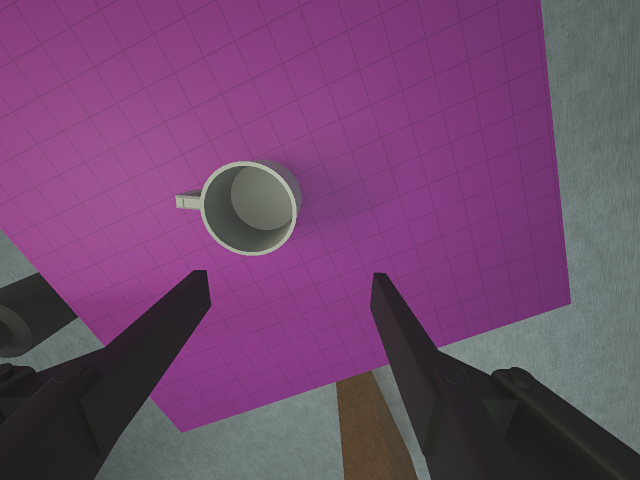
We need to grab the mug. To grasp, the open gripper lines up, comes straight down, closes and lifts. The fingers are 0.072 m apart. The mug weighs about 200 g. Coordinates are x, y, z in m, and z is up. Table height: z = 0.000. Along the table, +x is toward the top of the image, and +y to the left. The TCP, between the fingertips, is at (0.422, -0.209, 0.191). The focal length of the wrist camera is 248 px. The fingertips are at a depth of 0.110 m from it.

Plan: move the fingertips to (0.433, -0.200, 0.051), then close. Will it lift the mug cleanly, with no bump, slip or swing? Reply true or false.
true

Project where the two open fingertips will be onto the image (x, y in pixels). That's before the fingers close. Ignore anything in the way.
(258, 203) and (333, 205)

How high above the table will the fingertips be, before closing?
0.051 m

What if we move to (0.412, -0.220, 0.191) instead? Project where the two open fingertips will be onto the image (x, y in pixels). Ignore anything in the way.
(238, 307) and (395, 309)

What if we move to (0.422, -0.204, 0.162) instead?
(222, 261) and (352, 263)
